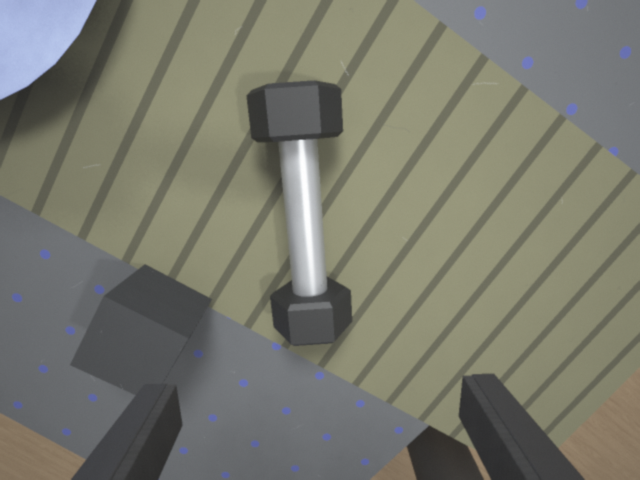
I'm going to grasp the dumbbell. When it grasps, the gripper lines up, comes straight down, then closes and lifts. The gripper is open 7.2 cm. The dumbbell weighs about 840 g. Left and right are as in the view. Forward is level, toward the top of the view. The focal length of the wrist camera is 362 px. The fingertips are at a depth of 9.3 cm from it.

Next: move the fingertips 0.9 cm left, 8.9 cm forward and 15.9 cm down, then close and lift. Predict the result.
It swings in the fingers, since they grip too far from its center of mass.

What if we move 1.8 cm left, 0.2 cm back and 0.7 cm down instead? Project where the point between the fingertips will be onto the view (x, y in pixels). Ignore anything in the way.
[254, 388]
